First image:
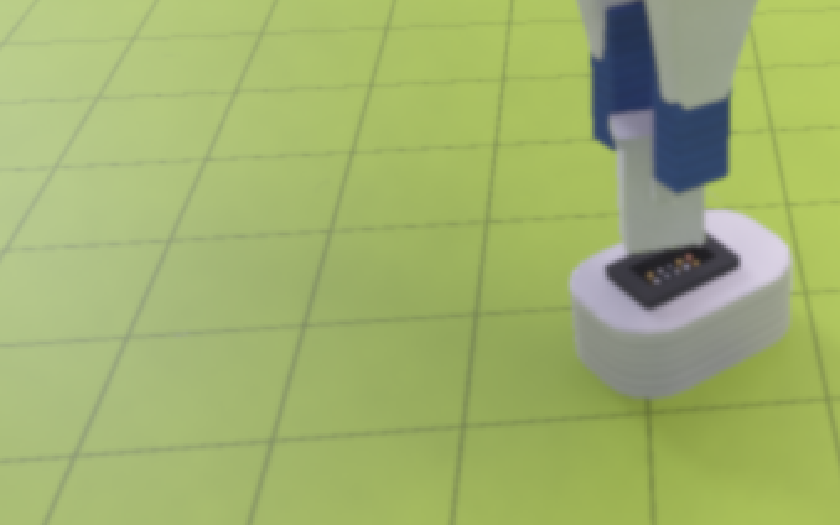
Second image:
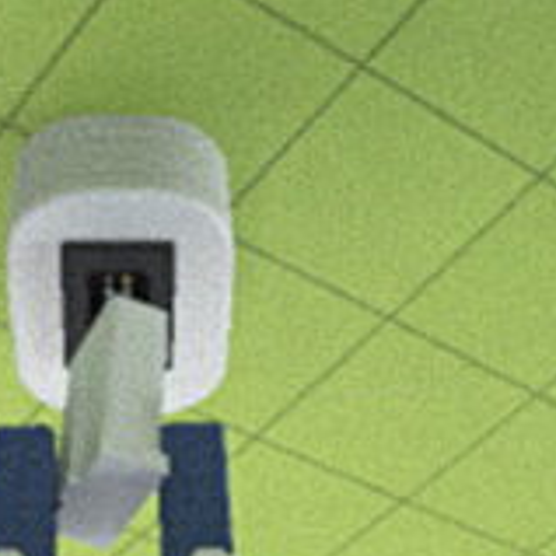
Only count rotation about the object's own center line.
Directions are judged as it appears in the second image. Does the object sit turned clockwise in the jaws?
yes
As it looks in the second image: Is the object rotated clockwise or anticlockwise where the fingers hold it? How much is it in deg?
clockwise, 24 degrees
